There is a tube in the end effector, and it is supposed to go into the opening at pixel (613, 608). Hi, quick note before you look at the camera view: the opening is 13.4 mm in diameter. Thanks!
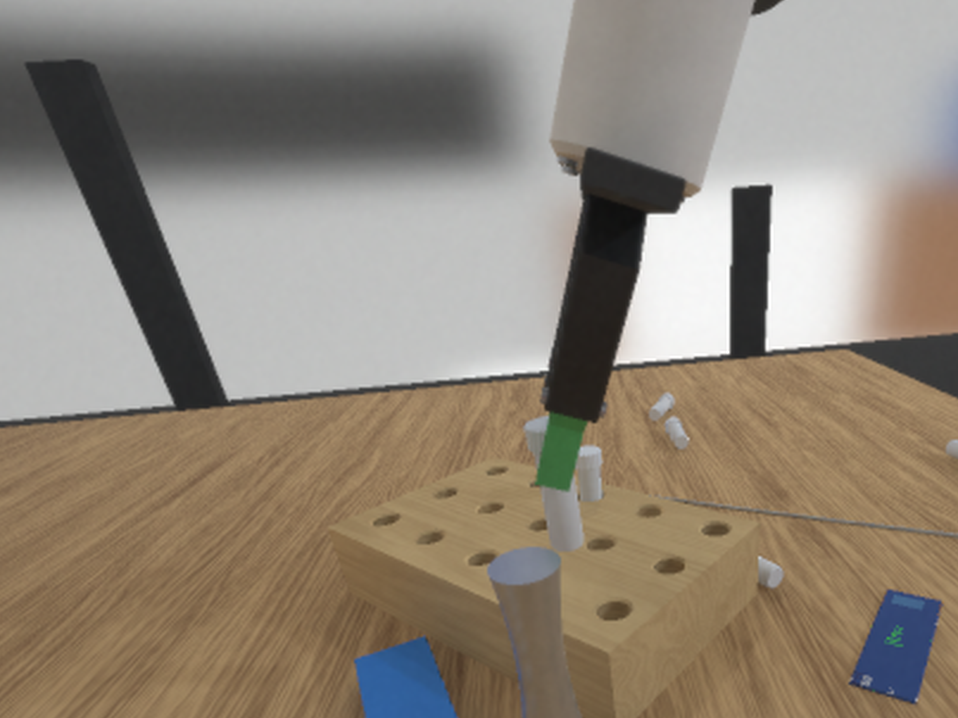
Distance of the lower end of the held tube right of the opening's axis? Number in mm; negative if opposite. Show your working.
Leading end at x=567, y=543, opening at x=613, y=608
Gap along the axis ≈ 29.9 mm
Pushed straight in, it lands at x=576, y=610
Its miss has a component of 36.7 px left
Scale that way ≈ 2.57 px/mm
Offset = 36.7 / 2.57 = 14.3 mm
=> -14.3
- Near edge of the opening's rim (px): x=614, y=618
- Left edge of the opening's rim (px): x=596, y=610
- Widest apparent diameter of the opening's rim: 34 px
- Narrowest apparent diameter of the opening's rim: 20 px
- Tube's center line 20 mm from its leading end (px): x=559, y=495
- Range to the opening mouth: 23.6 cm
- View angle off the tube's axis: 60°
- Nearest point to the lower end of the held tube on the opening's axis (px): x=606, y=541
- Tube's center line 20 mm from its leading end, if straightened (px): x=561, y=494
